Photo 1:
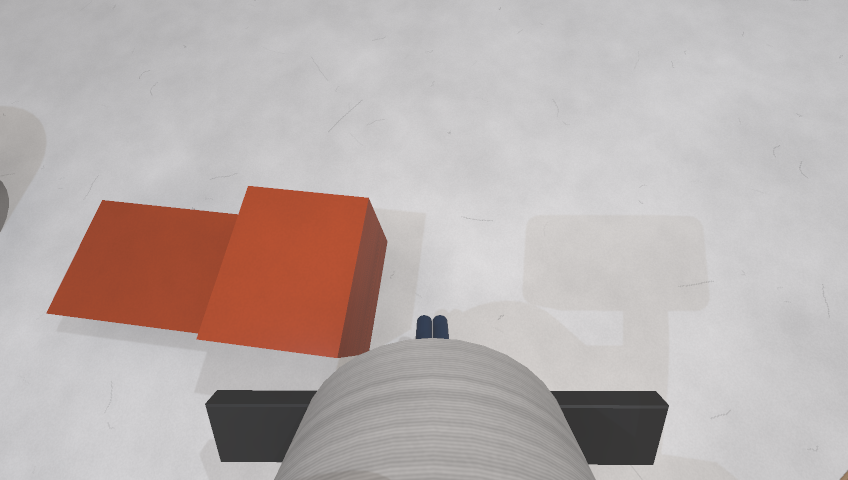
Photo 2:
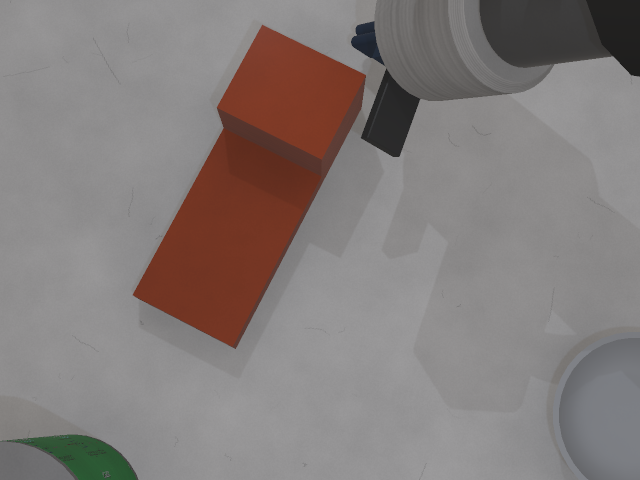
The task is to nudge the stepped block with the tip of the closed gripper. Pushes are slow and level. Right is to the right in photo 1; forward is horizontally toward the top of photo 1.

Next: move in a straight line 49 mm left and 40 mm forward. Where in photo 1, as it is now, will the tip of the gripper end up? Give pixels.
(329, 244)

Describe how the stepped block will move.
It slides, and turns counterclockwise by about 10° (seen from above).
